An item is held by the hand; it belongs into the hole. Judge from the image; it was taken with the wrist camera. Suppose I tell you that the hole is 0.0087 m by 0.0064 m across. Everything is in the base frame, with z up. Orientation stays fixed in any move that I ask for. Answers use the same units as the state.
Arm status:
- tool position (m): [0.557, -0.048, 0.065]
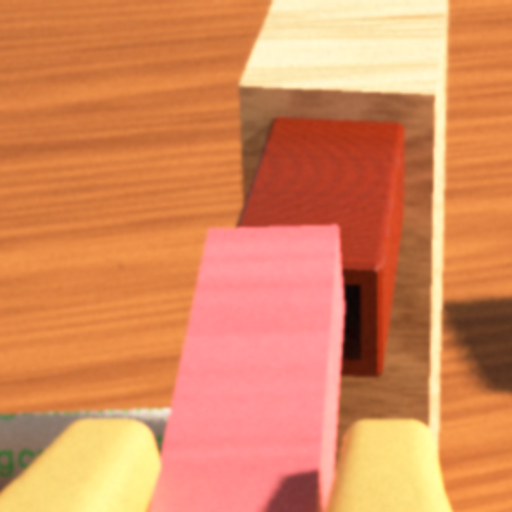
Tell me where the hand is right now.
[0.557, -0.048, 0.065]
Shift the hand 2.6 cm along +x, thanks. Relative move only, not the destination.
[0.026, 0.000, 0.000]
